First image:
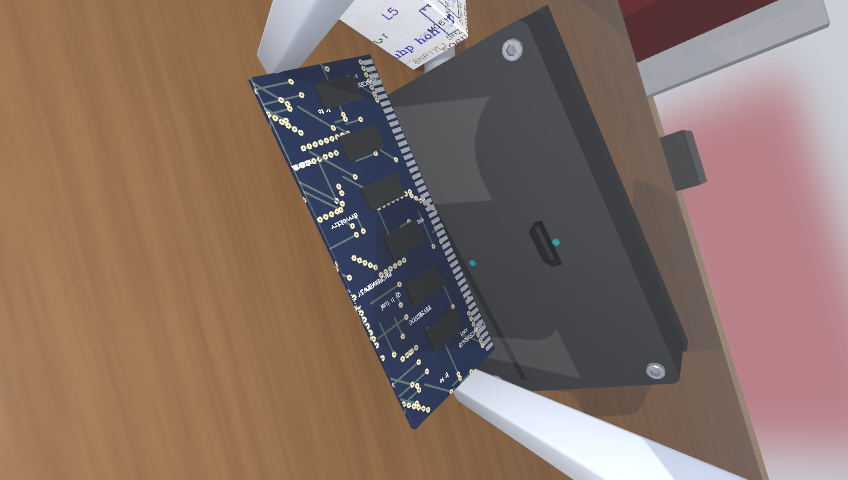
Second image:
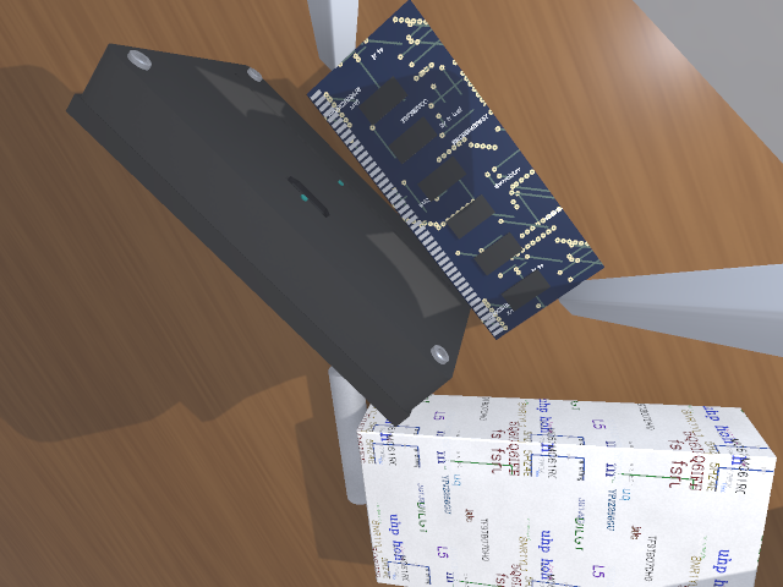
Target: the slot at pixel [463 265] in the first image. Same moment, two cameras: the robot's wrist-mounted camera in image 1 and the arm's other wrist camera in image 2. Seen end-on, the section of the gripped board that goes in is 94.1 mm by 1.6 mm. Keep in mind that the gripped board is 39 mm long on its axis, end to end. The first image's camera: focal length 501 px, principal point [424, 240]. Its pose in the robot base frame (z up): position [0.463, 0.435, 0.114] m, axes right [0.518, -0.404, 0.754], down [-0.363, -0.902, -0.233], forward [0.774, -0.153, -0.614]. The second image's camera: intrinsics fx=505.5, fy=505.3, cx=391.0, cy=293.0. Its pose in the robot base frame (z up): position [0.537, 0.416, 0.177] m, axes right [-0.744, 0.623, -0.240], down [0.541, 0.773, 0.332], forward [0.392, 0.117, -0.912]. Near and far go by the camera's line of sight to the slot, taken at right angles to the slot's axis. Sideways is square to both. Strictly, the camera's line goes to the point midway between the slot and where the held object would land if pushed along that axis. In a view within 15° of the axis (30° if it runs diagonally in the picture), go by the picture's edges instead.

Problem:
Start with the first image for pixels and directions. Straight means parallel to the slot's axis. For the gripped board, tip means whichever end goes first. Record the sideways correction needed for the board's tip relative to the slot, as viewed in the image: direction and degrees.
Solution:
Left, 10°
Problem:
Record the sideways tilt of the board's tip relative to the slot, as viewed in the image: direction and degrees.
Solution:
Right, 10°
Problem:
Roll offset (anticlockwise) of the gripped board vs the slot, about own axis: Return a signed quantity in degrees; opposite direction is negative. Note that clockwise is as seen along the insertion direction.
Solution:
0
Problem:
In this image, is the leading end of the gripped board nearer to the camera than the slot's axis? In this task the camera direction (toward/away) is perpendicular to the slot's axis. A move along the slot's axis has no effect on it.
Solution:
Yes
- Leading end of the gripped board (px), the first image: [434, 209]
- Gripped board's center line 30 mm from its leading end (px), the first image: [362, 250]
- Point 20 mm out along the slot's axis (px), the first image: [435, 300]
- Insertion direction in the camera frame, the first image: [0.46, -0.47, 0.75]
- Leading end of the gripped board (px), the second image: [404, 221]
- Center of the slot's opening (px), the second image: [344, 181]
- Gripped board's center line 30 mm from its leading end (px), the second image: [485, 157]
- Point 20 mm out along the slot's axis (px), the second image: [386, 134]
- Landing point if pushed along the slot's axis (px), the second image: [390, 235]
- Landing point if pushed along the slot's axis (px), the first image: [443, 200]
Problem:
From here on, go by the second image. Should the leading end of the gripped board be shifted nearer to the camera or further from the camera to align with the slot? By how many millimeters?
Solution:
Further, 6.9 mm
